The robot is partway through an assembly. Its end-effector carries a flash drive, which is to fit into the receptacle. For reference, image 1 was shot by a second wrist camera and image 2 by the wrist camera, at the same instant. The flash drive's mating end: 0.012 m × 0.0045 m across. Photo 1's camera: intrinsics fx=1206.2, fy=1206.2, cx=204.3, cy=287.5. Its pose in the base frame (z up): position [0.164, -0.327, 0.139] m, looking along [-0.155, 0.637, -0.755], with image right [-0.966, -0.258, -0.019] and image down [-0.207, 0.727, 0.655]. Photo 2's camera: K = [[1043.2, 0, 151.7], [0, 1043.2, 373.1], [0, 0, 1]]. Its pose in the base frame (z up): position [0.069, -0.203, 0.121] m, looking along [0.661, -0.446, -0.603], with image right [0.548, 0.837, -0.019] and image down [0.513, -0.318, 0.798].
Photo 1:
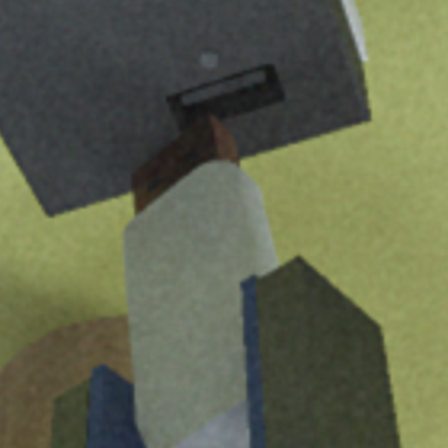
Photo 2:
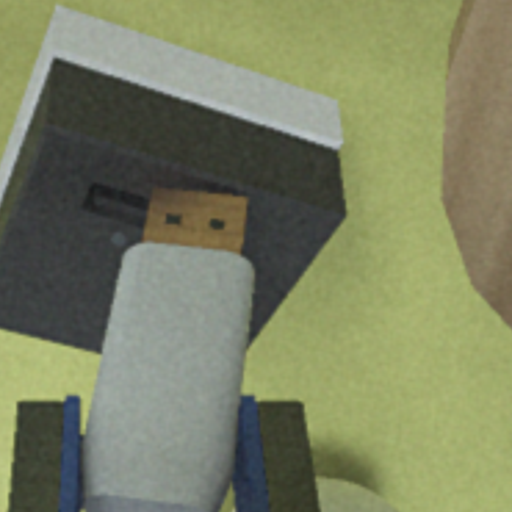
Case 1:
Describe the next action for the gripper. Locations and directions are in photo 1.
Tilt the flash drive's back end 7° left and 3° to the far side, pivoting on its tip. Roll it 20° clockwise, as seen from its back end. Move the flash drive 0.0048 m right and 0.0072 m to the near side. Then guide it straight in.
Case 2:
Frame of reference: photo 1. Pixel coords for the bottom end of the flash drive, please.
(181, 155)
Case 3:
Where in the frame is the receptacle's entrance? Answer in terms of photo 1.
(225, 98)
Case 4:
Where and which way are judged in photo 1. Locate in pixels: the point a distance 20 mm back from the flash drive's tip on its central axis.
(198, 260)
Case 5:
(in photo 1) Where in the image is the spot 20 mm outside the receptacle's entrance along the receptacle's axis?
(224, 208)
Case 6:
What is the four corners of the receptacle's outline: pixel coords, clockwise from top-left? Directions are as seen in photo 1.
(164, 96), (272, 61), (287, 100), (181, 133)
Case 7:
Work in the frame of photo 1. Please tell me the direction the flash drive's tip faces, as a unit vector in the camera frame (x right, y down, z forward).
[-0.10, -0.62, 0.78]
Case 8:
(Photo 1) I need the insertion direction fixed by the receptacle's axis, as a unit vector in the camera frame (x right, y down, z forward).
[0.02, -0.66, 0.76]
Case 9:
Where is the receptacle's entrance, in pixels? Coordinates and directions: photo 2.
(132, 209)
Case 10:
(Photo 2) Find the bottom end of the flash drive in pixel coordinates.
(199, 204)
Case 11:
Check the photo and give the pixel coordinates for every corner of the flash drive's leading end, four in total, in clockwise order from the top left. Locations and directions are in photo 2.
(152, 185), (248, 196), (245, 223), (151, 212)
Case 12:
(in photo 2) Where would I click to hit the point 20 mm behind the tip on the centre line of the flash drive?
(180, 321)
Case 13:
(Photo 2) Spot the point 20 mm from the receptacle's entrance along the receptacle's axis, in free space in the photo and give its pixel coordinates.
(127, 331)
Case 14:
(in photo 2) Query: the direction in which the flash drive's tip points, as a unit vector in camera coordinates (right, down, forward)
[0.14, -0.76, 0.63]
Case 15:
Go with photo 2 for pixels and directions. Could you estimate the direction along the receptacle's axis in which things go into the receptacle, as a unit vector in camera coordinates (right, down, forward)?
[0.02, -0.80, 0.60]
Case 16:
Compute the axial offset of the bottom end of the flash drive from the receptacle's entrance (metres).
0.0009
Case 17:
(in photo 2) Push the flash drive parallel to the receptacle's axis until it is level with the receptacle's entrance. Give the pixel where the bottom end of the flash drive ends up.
(199, 199)
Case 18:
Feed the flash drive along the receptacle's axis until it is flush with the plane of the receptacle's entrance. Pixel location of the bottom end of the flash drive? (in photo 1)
(181, 150)
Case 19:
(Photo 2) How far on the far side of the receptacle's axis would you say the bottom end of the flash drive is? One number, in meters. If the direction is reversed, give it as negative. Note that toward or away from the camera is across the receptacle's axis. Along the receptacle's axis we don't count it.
-0.0019
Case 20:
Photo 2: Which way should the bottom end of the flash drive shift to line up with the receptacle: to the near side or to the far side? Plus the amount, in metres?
0.0019 m to the far side
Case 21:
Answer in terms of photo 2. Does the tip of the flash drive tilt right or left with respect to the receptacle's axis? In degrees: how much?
7° right
